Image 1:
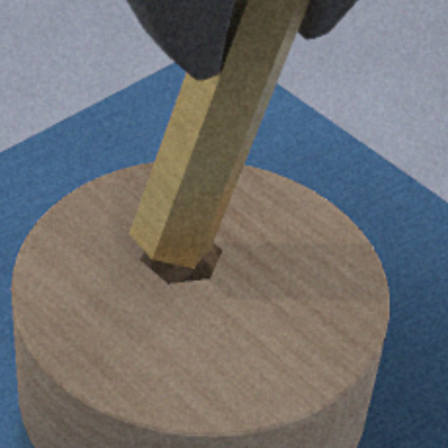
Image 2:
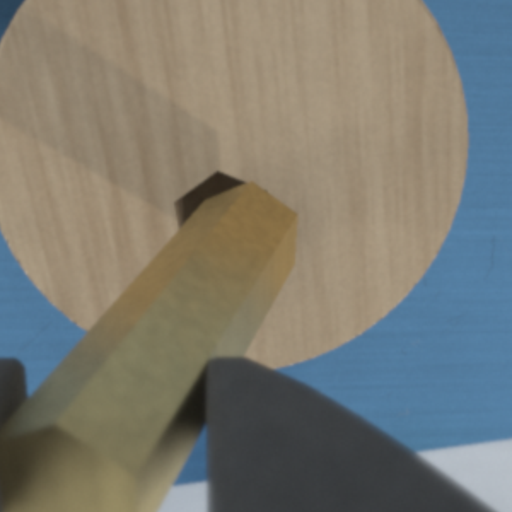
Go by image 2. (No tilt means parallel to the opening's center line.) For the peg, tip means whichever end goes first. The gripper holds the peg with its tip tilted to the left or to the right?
The tip is tilted to the right.
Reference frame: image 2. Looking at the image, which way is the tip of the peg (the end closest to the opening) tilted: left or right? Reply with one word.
right
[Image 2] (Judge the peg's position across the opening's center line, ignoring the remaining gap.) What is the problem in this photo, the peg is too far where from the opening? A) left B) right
B
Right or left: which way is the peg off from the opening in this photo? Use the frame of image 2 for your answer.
It's off to the right.
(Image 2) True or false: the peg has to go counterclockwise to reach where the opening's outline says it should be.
True.
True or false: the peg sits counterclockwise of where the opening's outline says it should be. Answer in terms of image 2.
False.
